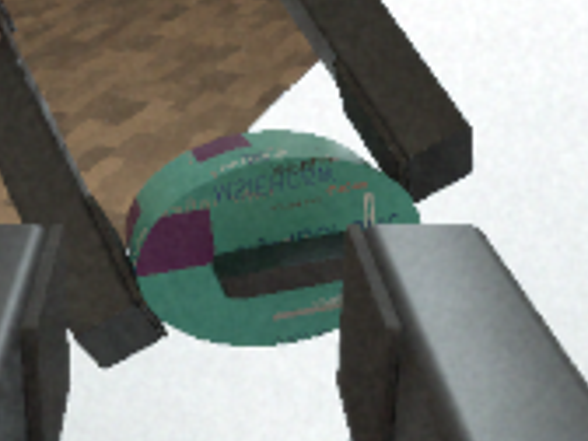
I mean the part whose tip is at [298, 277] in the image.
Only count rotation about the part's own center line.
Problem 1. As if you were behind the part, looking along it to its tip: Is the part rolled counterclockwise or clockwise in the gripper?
counterclockwise
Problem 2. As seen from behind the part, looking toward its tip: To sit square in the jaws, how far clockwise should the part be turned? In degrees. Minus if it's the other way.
+19
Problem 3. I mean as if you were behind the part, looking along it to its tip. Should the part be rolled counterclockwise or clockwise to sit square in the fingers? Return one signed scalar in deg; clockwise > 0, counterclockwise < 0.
+19
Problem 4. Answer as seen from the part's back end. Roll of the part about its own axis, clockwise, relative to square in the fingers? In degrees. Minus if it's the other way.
-19
